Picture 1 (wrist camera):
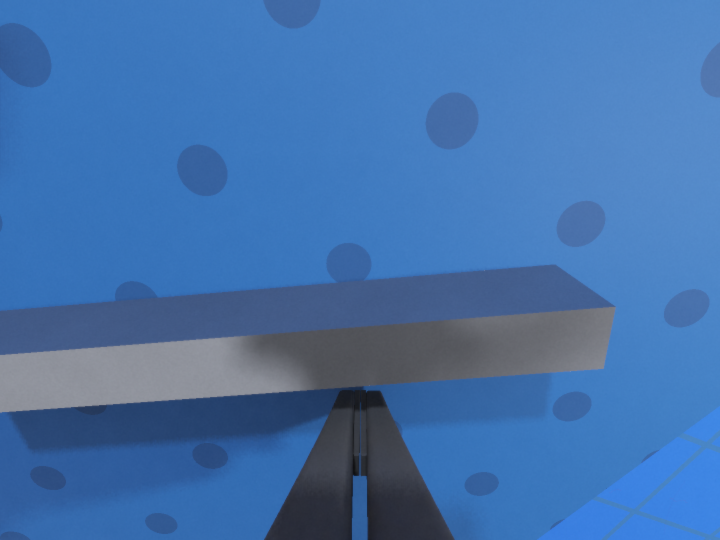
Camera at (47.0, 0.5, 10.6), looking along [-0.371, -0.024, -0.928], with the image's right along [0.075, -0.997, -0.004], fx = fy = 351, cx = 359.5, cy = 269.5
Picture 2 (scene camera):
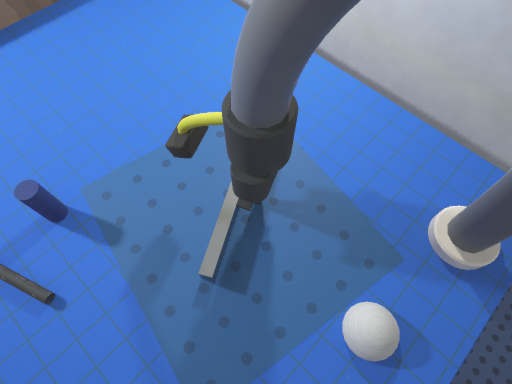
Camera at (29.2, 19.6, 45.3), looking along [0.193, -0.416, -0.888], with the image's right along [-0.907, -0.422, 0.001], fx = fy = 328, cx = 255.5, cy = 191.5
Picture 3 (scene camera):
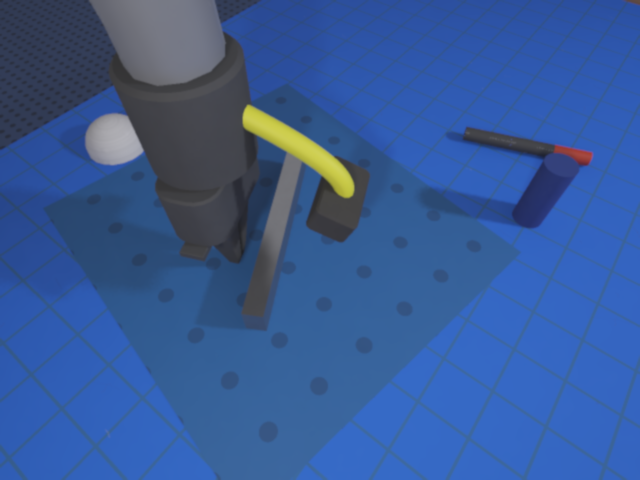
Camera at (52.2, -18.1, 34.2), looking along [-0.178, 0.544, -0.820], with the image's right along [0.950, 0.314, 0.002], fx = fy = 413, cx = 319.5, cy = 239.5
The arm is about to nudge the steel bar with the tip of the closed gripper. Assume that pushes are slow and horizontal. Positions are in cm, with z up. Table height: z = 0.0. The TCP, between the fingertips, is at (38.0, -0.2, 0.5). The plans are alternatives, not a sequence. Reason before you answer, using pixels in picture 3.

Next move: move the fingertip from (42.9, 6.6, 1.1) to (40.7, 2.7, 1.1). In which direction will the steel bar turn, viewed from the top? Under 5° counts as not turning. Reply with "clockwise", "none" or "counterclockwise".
Center of mass: (278, 228)
Path: (307, 213) to (273, 237)
Looking along the push, its line passes 0.3 cm left of the center of mass.
That leaves almost no lever to turn it.
Answer: none

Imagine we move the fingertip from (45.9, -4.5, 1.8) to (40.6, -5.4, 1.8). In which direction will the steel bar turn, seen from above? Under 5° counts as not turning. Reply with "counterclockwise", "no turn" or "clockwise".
Center of mass: (278, 228)
Path: (298, 314) to (236, 305)
Looking along the push, its line passes 8.9 cm left of the center of mass.
Pushing on the left turns it clockwise.
Answer: clockwise

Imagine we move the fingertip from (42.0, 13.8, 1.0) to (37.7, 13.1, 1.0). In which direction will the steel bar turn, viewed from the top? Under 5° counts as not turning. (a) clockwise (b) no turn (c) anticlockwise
Center of mass: (278, 228)
Path: (321, 164) to (283, 160)
Looking along the push, its line passes 9.8 cm right of the center of mass.
Pushing on the right turns it counterclockwise.
Answer: c

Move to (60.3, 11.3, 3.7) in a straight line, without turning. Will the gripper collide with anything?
Path of the gripper's tip: (237, 257) to (495, 205)
Height above the table: 0.5 cm to 3.7 cm
After 1.8 cm, a finger hits the steel bar at (264, 234).
Answer: Yes.

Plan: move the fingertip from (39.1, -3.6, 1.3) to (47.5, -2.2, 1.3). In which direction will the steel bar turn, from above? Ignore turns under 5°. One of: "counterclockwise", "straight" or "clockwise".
Center of mass: (278, 228)
Path: (230, 286) to (324, 299)
Looking along the push, its line passes 6.9 cm right of the center of mass.
Pushing on the right turns it counterclockwise.
Answer: counterclockwise

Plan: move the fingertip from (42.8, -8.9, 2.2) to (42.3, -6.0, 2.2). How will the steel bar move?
Center of mass: (278, 228)
Path: (243, 349) to (251, 315)
Looking along the push, its line passes 0.2 cm left of the center of mass.
That leaves almost no lever to turn it.
Answer: It slides along with almost no turn.

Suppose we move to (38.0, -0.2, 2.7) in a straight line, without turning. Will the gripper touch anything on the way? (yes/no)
Path of the gripper's tip: (237, 257) to (233, 244)
Height above the table: 0.5 cm to 2.7 cm
Nothing is in the way.
Answer: no

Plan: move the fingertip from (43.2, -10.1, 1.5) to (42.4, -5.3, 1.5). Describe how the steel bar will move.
Center of mass: (278, 228)
Path: (242, 368) to (256, 312)
The line of the push goes through the center of mass.
That leaves almost no lever to turn it.
Answer: It slides along with almost no turn.
